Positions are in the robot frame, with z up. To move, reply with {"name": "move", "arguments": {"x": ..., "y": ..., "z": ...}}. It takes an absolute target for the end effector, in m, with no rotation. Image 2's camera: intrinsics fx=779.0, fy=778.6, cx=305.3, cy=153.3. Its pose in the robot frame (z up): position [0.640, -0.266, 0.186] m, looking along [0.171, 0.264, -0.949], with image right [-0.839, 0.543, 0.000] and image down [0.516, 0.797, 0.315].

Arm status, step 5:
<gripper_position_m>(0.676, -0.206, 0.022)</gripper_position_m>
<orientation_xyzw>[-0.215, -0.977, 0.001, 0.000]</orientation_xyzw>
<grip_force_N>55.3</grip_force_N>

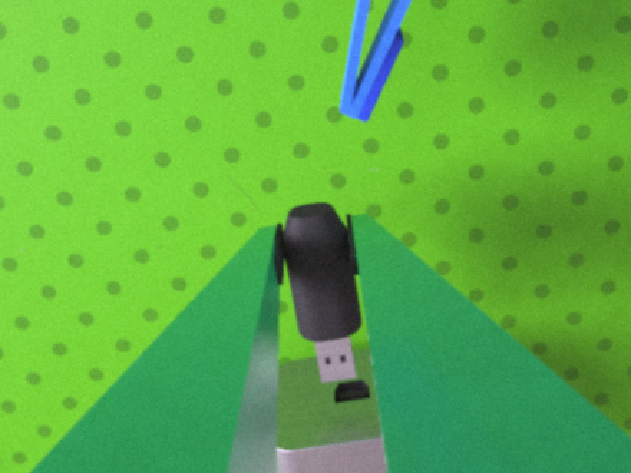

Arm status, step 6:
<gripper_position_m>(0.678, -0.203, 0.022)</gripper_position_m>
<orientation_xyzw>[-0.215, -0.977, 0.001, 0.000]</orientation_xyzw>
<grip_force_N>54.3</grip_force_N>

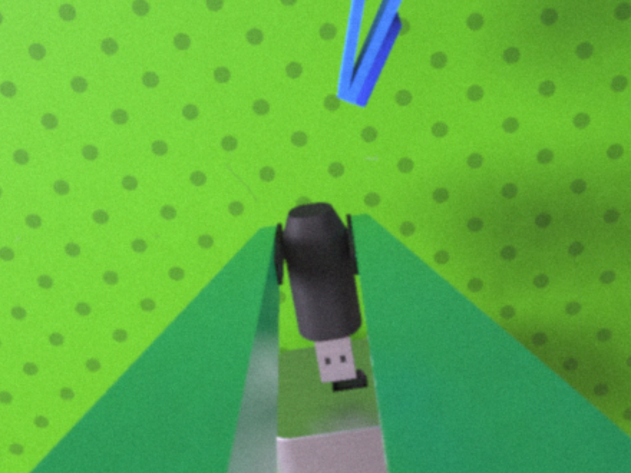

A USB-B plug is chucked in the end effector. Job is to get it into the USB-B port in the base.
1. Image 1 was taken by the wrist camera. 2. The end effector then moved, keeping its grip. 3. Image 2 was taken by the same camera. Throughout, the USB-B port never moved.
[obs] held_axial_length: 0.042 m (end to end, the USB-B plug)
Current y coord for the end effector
-0.203 m
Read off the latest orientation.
[-0.215, -0.977, 0.001, 0.000]
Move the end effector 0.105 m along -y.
{"name": "move", "arguments": {"x": 0.678, "y": -0.308, "z": 0.022}}
